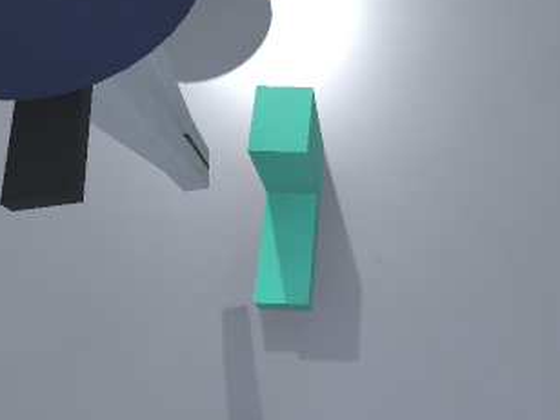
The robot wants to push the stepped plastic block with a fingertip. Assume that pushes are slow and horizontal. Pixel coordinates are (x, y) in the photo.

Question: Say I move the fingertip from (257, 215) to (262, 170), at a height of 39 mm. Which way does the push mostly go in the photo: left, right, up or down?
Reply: up

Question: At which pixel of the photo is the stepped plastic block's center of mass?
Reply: (290, 180)

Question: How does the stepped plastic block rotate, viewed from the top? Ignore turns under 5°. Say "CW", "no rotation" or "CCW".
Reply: CW
